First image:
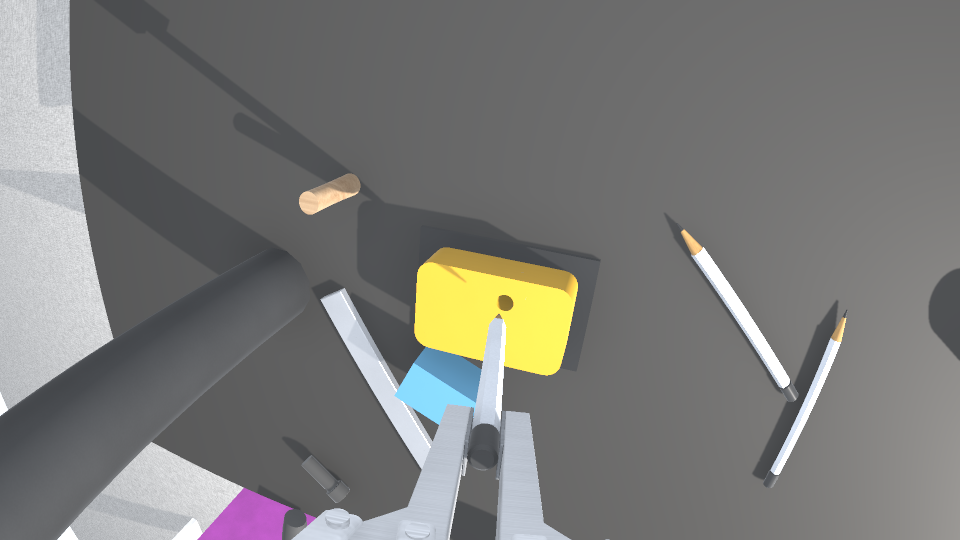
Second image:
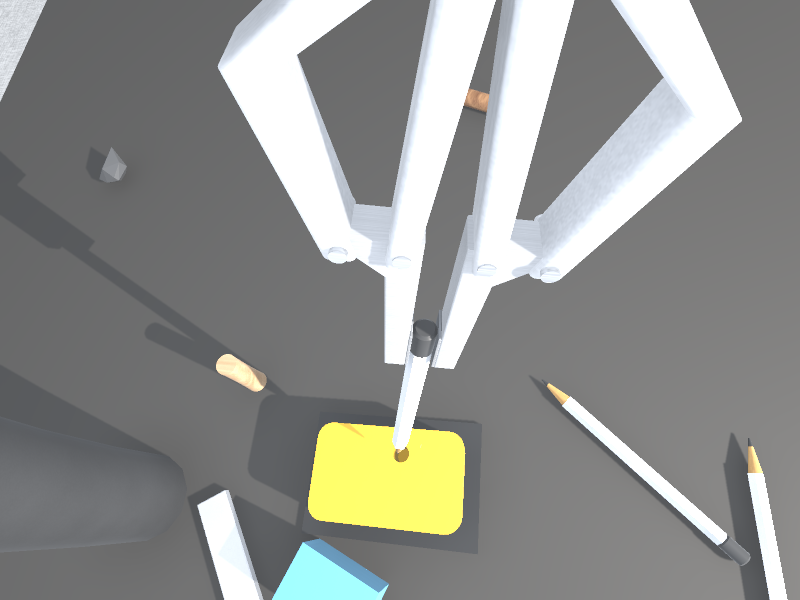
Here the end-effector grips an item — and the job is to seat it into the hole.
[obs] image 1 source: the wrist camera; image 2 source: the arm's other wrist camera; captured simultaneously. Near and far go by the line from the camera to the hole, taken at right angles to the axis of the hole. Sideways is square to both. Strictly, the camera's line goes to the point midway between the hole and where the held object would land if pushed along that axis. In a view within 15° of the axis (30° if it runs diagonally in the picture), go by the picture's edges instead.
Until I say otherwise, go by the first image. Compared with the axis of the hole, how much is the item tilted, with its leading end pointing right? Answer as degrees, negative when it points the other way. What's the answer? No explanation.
-6
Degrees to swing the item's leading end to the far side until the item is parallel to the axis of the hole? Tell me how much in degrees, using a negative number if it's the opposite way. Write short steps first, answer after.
If it were straight, the item would be seen about 30° from end-on
It's seen about 16° from end-on
Its tail end leans 30 - 16 = 14° to the near side, so its leading end points to the far side
Final answer: -14
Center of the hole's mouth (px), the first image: (504, 303)
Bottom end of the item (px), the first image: (498, 314)
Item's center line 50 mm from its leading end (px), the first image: (495, 347)
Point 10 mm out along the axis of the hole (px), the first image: (500, 311)
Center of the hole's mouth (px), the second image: (400, 453)
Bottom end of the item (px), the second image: (397, 453)
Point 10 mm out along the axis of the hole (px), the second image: (398, 452)
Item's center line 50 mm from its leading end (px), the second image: (404, 421)
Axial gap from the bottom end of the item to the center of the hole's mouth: 12.3 mm
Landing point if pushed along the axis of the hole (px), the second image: (400, 455)
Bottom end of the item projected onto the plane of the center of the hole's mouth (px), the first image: (504, 304)
